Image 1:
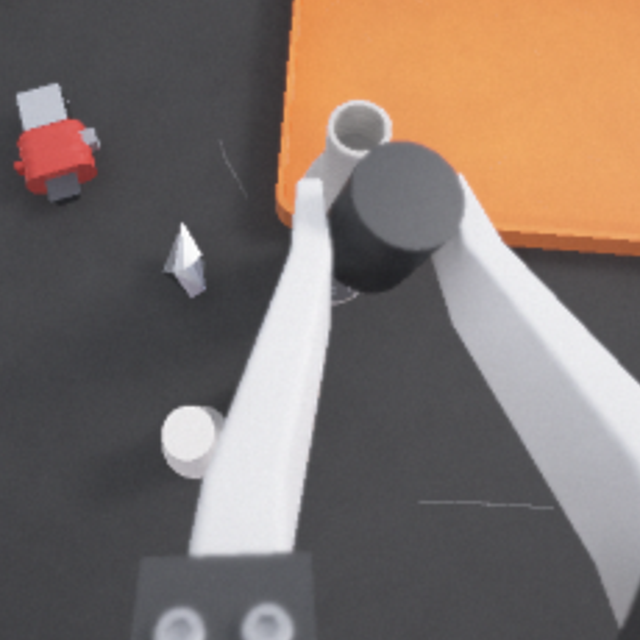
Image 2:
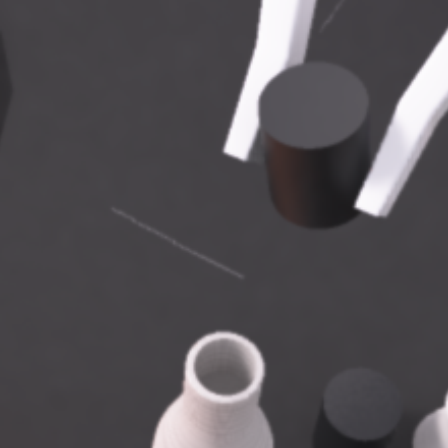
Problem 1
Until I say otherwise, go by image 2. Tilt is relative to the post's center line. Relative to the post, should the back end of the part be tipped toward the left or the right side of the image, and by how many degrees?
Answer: Toward the right side, 10.6 degrees

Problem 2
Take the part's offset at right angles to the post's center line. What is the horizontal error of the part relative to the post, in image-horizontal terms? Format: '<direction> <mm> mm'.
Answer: right 11.7 mm

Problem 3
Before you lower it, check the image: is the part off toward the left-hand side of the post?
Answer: No

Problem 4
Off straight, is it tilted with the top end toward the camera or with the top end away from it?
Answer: Top away

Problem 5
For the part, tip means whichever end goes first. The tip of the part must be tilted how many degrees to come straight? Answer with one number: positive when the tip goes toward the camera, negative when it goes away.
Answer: -2.1°

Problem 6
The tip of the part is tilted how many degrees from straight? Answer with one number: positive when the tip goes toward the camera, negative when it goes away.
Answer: +2.1°

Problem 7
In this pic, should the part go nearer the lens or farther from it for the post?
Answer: Nearer

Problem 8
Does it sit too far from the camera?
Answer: Yes.

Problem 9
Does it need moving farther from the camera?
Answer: No.
